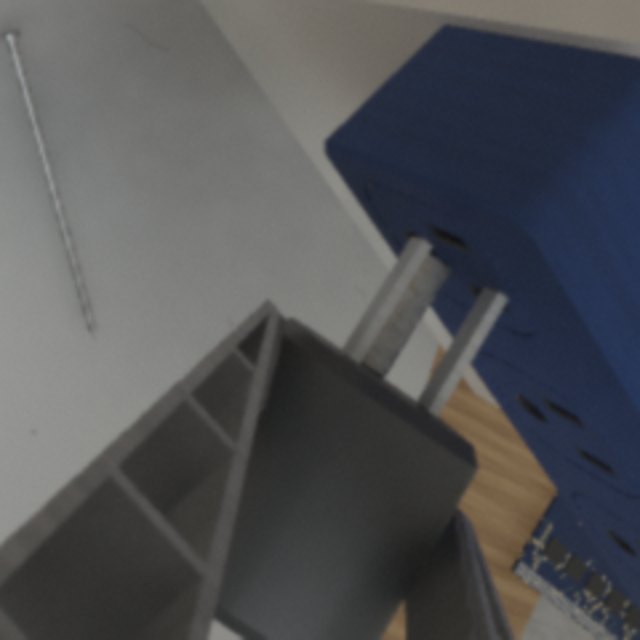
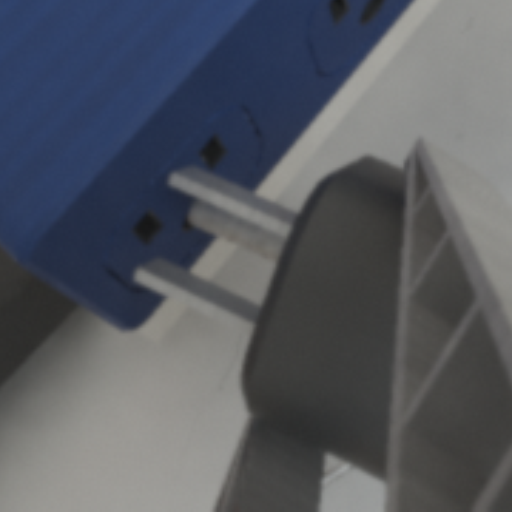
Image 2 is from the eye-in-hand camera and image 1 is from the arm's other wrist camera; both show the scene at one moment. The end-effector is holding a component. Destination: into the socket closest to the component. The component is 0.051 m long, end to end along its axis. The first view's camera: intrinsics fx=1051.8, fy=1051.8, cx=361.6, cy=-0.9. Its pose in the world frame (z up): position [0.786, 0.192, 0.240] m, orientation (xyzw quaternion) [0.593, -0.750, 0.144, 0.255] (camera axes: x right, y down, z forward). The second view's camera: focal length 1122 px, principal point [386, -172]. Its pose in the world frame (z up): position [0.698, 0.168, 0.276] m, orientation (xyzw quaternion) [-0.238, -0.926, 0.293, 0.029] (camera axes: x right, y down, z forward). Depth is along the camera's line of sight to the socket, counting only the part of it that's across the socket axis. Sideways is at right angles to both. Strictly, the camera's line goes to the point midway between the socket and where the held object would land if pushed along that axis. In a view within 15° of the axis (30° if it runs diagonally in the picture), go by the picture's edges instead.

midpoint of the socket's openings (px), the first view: [446, 258]
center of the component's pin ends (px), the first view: [449, 262]
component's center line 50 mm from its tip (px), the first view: [249, 589]
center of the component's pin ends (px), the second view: [177, 213]
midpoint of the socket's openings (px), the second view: [190, 200]
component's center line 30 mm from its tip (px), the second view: [380, 307]
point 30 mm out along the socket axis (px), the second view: [355, 344]
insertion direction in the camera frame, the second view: [-0.78, -0.48, 0.40]
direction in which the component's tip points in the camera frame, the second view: [-0.91, -0.31, 0.27]
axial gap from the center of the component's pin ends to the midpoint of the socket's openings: 1.4 mm
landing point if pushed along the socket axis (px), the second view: [170, 206]
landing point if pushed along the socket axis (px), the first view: [456, 255]
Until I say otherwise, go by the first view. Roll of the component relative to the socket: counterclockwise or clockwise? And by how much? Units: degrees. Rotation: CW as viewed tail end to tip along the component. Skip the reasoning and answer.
counterclockwise, 26°
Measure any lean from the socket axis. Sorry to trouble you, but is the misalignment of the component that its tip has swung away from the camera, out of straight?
No
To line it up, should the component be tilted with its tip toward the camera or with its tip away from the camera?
Tilt it 11° with its tip away from the camera.
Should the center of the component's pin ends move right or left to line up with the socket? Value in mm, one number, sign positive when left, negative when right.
0.7
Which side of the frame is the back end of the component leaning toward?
Right
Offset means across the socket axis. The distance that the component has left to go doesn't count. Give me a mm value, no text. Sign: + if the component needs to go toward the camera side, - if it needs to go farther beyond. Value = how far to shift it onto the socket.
-4.8
